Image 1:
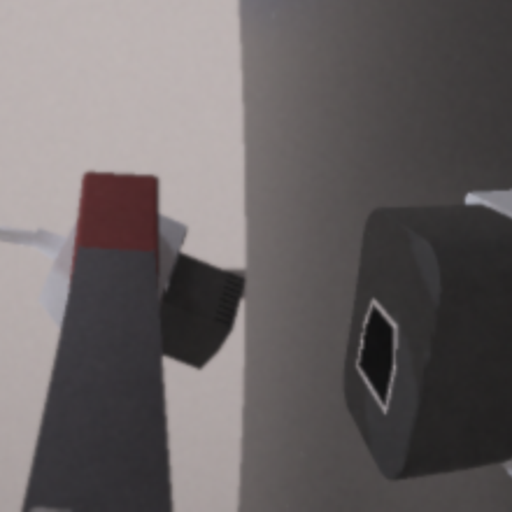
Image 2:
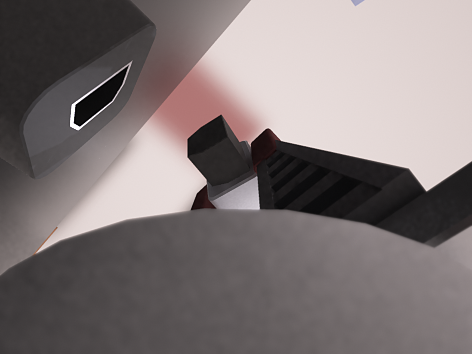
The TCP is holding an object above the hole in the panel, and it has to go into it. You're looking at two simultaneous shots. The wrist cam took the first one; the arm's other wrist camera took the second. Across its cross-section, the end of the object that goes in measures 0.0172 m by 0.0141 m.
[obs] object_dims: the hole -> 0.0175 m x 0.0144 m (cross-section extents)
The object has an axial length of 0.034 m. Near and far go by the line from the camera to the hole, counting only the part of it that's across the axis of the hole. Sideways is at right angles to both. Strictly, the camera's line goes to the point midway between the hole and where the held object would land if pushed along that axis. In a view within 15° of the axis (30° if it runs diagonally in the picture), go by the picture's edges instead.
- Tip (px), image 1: [225, 320]
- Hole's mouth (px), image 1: [377, 351]
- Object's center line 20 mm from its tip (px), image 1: [130, 281]
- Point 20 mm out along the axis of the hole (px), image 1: [268, 355]
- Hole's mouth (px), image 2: [100, 99]
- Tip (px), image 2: [205, 135]
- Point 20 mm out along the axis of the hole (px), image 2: [164, 151]
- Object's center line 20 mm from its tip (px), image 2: [236, 177]
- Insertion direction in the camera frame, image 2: [-0.72, -0.63, -0.29]
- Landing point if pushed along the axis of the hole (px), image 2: [135, 73]
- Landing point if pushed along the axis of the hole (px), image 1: [357, 318]
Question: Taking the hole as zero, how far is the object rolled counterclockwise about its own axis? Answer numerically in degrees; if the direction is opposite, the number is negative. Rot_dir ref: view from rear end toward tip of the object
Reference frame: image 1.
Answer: -37
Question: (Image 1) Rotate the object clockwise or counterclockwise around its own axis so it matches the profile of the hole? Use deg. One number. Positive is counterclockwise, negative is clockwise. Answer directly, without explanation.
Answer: 37
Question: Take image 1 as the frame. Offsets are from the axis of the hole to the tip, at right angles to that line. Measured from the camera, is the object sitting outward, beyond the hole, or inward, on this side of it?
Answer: Outward
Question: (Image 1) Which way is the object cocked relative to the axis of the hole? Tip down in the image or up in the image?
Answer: Down
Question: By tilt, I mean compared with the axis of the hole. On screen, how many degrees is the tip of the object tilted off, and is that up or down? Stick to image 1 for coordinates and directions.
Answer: 20°, down
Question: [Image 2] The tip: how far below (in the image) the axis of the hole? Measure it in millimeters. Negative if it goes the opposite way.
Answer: -11
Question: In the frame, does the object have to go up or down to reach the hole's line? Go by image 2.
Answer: It has to go down in the frame.
